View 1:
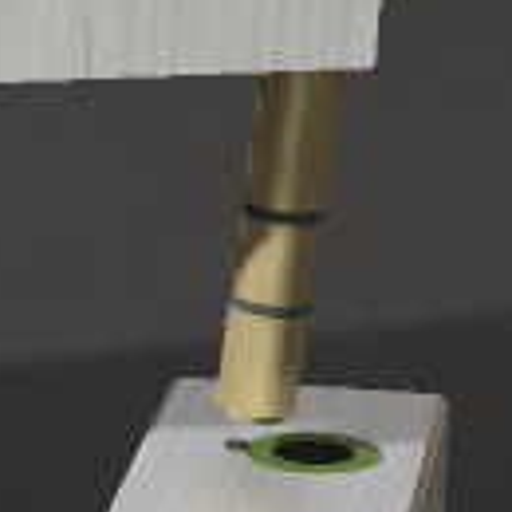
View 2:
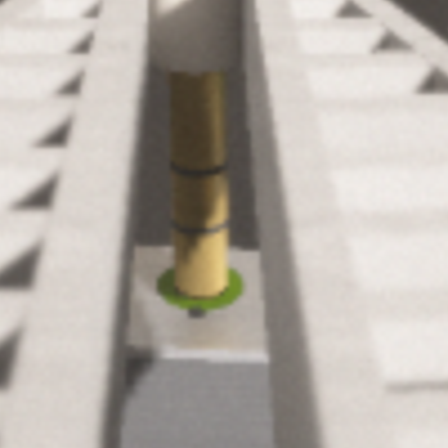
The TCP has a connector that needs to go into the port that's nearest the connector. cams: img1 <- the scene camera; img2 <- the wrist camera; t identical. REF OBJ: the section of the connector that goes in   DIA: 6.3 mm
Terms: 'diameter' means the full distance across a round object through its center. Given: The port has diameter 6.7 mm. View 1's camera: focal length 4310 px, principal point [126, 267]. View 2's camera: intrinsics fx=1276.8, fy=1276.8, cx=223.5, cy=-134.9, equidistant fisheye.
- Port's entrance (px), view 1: [313, 452]
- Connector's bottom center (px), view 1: [254, 417]
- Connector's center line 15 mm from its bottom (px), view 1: [279, 233]
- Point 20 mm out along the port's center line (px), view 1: [323, 207]
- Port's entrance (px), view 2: [200, 285]
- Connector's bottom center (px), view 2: [200, 289]
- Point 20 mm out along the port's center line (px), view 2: [200, 146]
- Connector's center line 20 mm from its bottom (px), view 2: [198, 138]
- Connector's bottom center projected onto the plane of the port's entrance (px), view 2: [200, 307]
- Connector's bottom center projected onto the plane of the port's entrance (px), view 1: [253, 450]

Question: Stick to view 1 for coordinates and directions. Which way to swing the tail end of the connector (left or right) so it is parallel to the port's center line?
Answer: Left

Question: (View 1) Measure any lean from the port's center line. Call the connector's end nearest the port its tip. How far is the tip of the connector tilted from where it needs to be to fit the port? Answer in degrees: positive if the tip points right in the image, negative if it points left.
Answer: -6°

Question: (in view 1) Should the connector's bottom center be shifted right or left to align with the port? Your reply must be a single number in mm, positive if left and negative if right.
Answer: -4.8
